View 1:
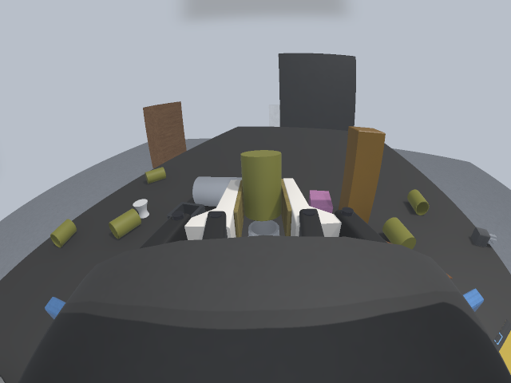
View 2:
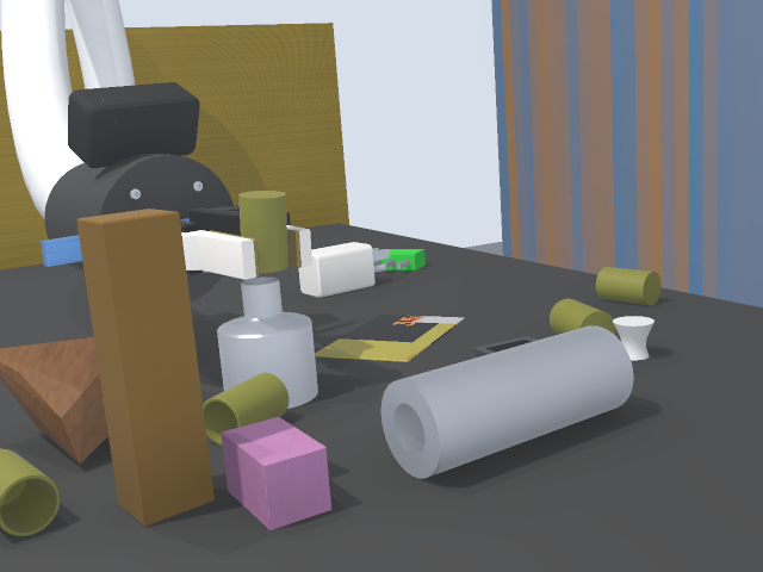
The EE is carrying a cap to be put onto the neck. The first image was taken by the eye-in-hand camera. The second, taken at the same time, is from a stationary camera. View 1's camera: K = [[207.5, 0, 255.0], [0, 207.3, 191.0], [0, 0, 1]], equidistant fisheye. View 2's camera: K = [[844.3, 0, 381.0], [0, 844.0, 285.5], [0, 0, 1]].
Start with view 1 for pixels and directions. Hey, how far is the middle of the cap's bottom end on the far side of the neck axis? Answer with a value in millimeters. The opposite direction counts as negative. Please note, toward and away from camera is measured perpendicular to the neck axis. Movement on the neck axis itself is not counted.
4.8

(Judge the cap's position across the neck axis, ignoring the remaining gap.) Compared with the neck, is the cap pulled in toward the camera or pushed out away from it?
Pushed out

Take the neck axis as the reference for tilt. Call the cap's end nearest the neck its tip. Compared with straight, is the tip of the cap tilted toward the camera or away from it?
The tip is tilted 6° toward the camera.
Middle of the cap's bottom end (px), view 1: [262, 212]
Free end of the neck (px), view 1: [263, 227]
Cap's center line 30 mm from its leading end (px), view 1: [261, 156]
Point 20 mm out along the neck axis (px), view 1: [263, 193]
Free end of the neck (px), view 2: [259, 280]
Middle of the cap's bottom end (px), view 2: [265, 267]
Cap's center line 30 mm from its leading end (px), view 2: [262, 198]
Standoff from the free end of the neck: 6.2 mm
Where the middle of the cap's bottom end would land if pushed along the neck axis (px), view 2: [266, 281]
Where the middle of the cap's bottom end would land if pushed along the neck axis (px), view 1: [263, 222]

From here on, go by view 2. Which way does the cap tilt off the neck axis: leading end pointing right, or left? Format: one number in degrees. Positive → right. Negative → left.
-3

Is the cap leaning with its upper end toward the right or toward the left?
Its upper end is leaning toward the right.
